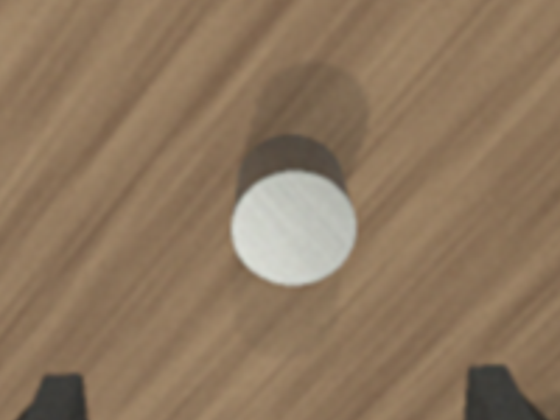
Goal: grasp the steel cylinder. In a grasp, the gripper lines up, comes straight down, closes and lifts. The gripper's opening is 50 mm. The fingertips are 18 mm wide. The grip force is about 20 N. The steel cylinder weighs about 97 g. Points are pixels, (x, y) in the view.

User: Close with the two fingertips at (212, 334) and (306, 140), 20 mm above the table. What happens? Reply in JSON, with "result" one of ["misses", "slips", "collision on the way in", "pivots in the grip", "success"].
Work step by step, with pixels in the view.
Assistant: Way in: clear.
The fingers overlap it by 4 mm from their tips.
Width at the pads: 25 mm
Once gripped, the pads press on it head-on.
Weight: about 97 g
Center of mass: (292, 206), 5 mm horizontally from the middle of where it's gripped
The pads can hold that.
Answer: {"result": "success"}
